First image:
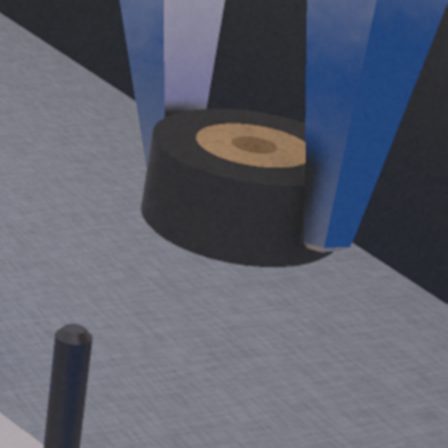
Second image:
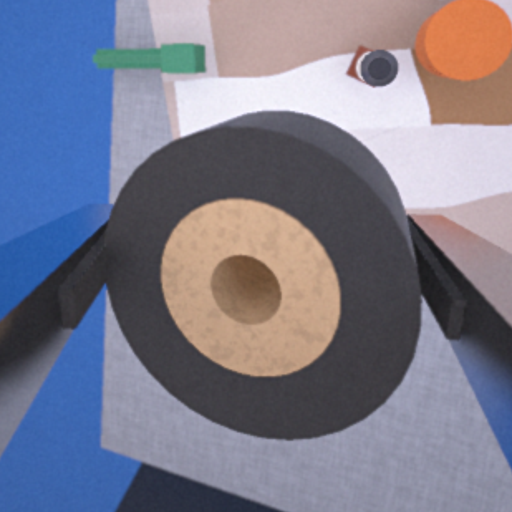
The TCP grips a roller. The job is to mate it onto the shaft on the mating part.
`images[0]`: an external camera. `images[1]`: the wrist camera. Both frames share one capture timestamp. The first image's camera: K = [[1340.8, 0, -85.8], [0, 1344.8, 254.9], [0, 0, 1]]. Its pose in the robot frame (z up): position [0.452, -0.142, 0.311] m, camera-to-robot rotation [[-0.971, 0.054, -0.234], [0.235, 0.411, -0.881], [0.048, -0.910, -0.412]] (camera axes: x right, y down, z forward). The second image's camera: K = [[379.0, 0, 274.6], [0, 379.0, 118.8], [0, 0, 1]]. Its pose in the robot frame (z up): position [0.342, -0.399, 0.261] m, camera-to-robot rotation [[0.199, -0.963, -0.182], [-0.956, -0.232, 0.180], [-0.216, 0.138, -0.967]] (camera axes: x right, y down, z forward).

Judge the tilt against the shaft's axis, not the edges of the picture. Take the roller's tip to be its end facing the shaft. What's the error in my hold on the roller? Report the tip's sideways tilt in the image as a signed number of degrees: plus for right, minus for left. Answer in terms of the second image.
2°

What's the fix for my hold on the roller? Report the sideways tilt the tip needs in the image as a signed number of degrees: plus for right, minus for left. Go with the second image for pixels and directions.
-2°

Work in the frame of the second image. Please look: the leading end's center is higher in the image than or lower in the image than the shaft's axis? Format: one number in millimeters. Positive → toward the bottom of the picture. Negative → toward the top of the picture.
+28.7

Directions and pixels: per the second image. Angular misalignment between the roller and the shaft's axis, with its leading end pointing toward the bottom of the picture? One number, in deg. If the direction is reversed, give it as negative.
0
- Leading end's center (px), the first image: [239, 224]
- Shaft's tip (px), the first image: [74, 328]
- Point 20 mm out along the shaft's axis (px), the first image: [83, 250]
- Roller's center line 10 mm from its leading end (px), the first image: [246, 182]
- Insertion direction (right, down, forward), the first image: [-0.05, 0.91, 0.41]
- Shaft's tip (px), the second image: [379, 68]
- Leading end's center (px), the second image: [280, 230]
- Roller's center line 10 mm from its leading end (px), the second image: [264, 257]
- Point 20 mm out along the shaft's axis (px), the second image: [385, 69]
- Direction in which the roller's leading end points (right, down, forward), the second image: [0.26, -0.14, 0.96]
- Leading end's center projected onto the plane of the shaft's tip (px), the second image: [303, 181]
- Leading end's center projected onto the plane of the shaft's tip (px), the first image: [220, 342]

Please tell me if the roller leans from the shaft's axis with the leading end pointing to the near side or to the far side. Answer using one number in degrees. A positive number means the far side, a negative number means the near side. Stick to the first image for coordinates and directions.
+2

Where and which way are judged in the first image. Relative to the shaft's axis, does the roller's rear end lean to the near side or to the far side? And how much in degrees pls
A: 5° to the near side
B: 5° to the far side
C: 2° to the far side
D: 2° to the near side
D
